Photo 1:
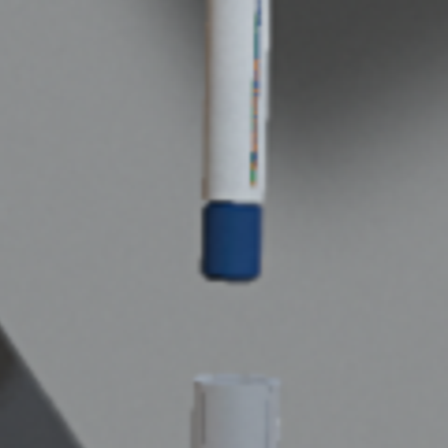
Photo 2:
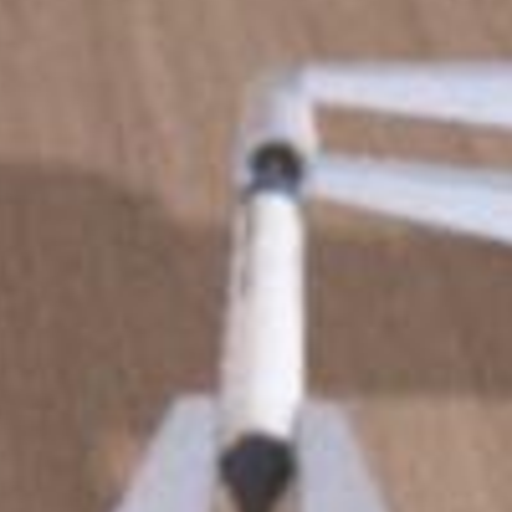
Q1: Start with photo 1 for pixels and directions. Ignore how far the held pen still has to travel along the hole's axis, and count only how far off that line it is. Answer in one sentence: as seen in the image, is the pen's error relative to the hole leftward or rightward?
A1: Its error is leftward.

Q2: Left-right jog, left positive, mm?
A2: -1.2 mm
